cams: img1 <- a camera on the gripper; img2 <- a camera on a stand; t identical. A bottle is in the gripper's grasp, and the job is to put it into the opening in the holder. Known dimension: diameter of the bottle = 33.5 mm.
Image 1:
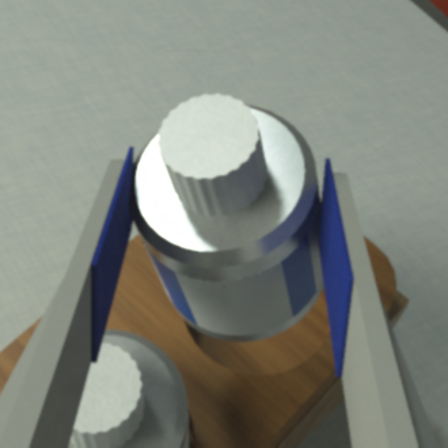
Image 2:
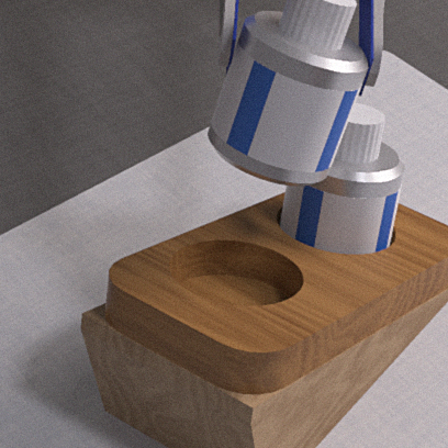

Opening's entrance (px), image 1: (258, 300)
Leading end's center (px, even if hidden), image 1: (246, 267)
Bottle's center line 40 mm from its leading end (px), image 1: (215, 161)
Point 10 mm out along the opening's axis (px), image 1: (260, 281)
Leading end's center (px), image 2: (266, 158)
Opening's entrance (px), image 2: (237, 271)
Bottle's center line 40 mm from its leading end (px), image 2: (315, 20)
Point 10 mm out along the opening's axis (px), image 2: (241, 239)
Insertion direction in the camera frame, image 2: [-0.20, 0.87, 0.45]
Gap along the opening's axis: 31 mm
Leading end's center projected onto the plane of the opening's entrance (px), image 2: (251, 260)
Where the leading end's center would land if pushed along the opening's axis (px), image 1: (239, 327)
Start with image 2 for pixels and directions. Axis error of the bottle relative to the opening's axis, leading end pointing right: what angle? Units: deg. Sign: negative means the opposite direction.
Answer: -10
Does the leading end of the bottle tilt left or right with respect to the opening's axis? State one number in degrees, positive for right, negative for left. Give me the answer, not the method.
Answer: -10
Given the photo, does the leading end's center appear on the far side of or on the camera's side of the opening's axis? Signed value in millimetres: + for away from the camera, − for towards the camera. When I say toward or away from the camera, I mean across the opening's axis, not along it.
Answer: 8
